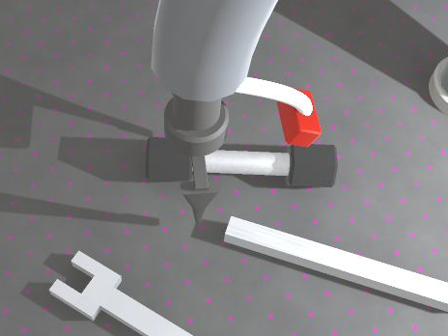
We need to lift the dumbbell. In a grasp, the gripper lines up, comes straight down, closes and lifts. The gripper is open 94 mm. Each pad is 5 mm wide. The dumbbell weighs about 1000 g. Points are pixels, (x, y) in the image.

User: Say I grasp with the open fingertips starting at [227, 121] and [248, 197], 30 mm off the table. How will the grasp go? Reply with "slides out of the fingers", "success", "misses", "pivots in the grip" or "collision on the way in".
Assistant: slides out of the fingers
